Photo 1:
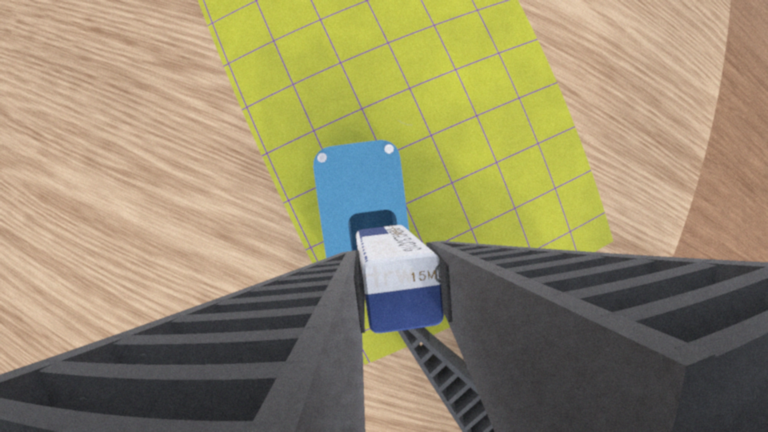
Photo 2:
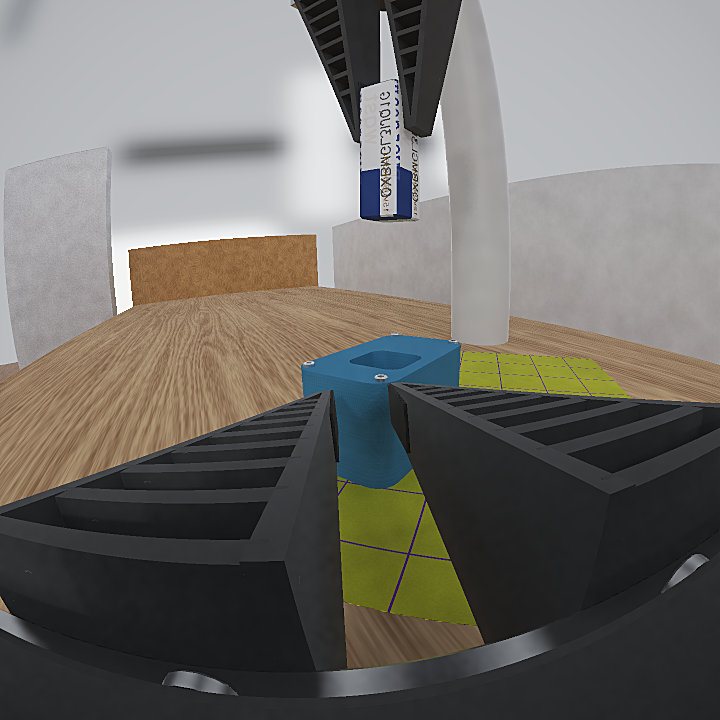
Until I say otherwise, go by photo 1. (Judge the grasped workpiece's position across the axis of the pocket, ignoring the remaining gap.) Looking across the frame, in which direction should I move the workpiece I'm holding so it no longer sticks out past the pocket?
To the left.

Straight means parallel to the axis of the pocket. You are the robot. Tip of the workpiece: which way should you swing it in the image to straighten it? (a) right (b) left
a

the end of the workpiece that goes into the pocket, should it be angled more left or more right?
right

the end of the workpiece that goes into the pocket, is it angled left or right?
left

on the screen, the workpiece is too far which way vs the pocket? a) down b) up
b

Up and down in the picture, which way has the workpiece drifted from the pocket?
Up
